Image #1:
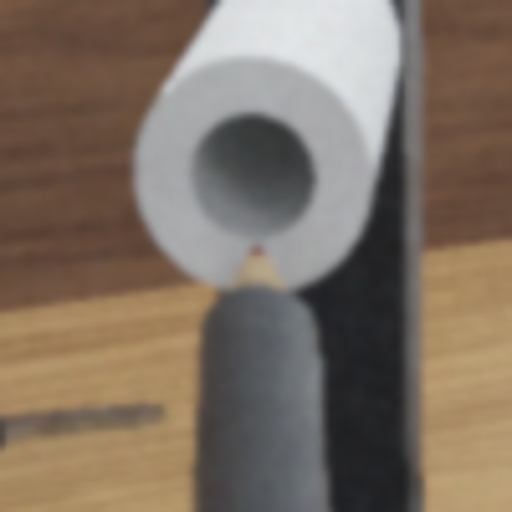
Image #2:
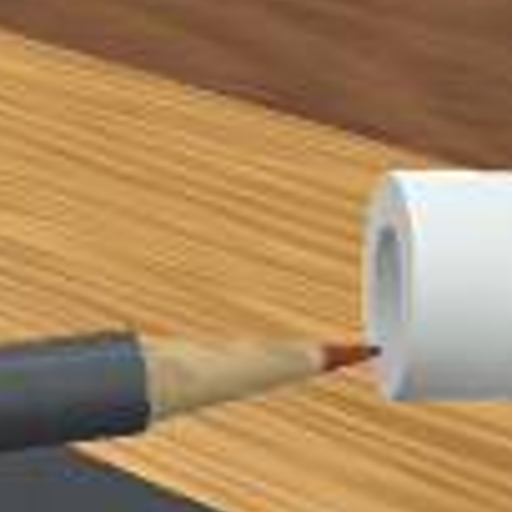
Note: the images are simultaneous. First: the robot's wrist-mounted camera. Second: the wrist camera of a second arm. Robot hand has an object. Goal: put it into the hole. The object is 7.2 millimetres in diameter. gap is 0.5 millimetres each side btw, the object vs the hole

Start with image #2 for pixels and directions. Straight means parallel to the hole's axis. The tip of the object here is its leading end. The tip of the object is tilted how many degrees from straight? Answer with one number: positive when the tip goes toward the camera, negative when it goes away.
-3°
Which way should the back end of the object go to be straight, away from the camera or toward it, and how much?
Away from the camera, 3 degrees.
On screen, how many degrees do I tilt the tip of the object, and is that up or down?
7°, down
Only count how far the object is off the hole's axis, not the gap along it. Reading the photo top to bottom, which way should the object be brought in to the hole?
Toward the top
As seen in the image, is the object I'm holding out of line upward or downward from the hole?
downward
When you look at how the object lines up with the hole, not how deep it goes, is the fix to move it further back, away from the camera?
No
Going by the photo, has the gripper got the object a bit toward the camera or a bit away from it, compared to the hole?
A bit away from the camera, 1 mm.
